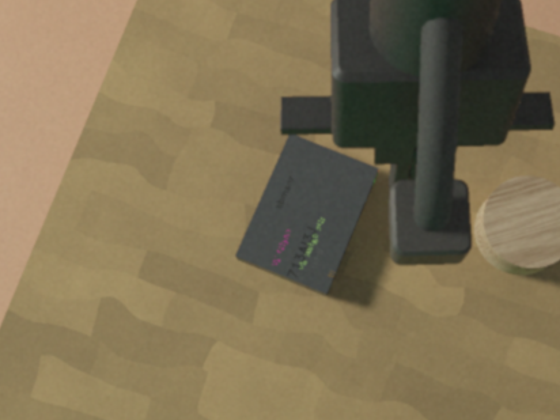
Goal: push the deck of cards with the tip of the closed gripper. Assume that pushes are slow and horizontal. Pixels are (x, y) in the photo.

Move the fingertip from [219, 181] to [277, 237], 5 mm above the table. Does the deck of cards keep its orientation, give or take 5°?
No.
